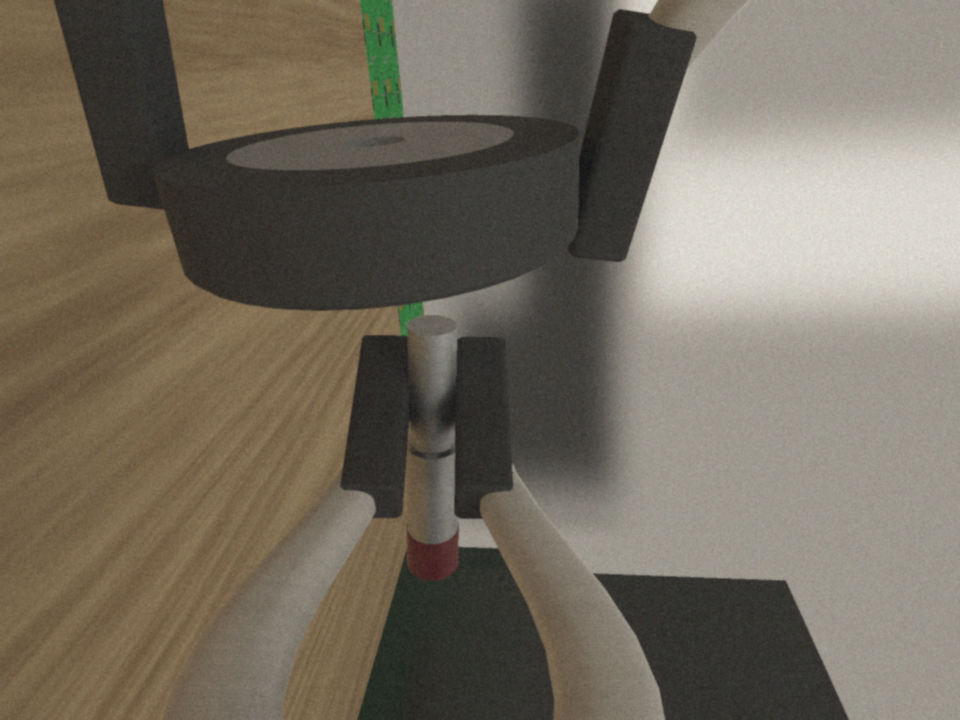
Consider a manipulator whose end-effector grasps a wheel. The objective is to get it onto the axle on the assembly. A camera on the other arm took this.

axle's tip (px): (432, 324)
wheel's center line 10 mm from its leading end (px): (375, 159)
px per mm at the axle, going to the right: 6.8
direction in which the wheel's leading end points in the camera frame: [0.06, 0.87, 0.48]
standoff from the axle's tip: 13.5 mm
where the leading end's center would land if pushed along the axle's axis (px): (390, 328)
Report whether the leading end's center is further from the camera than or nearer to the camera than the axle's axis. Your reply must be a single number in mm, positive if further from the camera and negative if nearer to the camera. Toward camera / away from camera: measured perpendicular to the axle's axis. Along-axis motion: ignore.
-1.1
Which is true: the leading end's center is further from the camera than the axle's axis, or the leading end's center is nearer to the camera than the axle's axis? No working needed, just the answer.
nearer
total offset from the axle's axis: 6.2 mm
